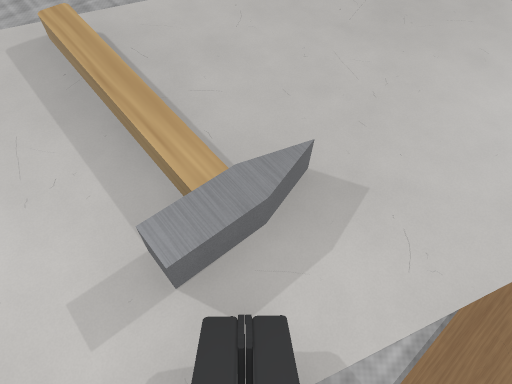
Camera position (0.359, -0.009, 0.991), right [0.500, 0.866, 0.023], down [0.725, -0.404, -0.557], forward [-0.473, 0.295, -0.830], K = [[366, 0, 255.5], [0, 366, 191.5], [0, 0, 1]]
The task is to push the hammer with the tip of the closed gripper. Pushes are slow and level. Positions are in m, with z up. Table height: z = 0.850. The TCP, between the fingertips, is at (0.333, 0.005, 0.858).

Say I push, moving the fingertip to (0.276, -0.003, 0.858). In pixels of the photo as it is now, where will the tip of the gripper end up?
(161, 219)

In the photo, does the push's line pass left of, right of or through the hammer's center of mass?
Left of it

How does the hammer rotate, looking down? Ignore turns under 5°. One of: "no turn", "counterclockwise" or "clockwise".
clockwise

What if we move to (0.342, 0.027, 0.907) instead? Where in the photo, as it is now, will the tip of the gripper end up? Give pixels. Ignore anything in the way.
(343, 275)
